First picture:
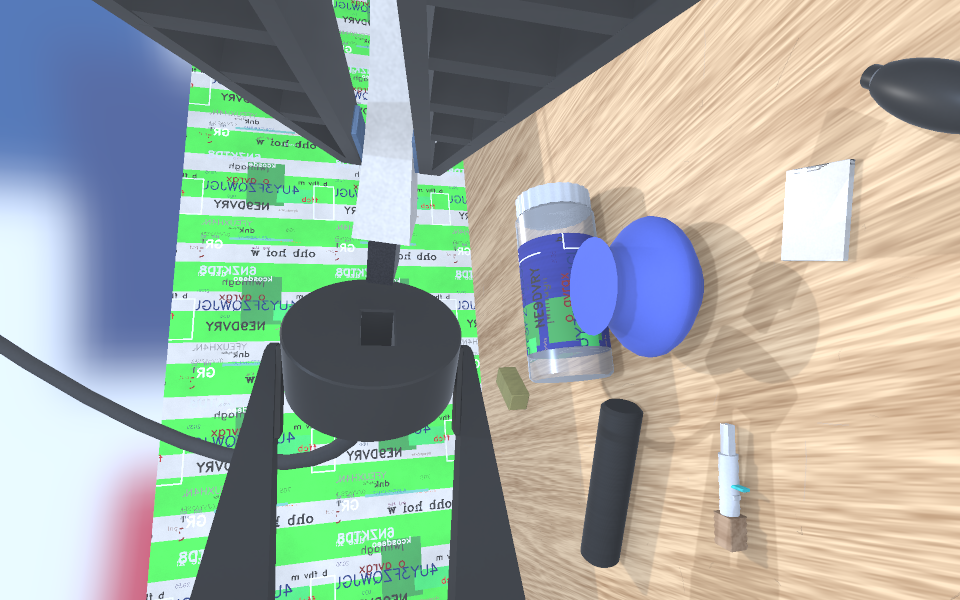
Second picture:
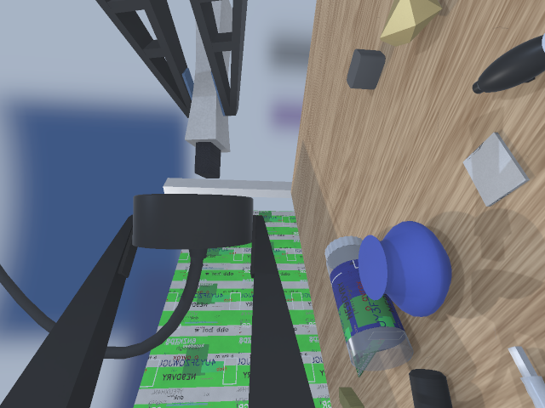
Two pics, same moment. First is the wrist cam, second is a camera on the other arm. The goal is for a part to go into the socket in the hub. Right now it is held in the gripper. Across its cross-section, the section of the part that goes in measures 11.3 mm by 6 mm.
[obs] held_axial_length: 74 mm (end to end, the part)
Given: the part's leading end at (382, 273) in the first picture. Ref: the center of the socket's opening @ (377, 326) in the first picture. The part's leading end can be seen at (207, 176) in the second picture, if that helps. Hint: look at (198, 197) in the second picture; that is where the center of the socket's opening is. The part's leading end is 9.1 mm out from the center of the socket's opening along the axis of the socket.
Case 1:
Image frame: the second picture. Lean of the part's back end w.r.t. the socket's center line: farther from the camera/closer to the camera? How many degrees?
farther, 2.8 deg

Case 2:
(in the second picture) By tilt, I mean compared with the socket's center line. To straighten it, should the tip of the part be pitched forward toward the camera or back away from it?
The tip should be pitched back away from the camera.

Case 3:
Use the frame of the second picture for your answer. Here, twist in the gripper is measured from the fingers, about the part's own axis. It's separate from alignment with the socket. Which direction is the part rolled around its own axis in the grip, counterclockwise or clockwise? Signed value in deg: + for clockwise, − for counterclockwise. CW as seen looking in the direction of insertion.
0.0

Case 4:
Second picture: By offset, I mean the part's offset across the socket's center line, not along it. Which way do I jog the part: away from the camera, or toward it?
toward

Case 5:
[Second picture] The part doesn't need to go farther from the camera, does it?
No, it doesn't.

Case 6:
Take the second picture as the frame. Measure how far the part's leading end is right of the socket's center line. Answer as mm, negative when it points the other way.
3.1

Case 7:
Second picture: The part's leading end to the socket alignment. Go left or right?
left

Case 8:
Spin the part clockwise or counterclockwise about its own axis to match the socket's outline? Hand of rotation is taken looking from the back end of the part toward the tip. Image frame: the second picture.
counterclockwise

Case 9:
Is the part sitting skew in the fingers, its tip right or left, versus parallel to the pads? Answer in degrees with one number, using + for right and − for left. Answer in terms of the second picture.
-0.7

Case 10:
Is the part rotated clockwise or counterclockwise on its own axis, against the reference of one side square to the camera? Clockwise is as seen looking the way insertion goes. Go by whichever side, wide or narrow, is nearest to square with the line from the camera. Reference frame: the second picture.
clockwise
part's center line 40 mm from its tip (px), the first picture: (396, 96)
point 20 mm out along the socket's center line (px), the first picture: (381, 251)
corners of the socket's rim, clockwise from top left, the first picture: (361, 310), (393, 310), (394, 344), (359, 344)
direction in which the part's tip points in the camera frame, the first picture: [-0.16, 0.85, 0.50]
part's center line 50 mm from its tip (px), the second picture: (213, 57)
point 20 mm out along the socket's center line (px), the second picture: (199, 143)
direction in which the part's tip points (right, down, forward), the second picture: [-0.03, 1.00, -0.09]
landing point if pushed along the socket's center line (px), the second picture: (207, 198)
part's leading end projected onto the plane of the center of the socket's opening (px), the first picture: (381, 304)

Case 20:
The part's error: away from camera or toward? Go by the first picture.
Away from the camera.

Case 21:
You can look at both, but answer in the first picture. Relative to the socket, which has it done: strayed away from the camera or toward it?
away
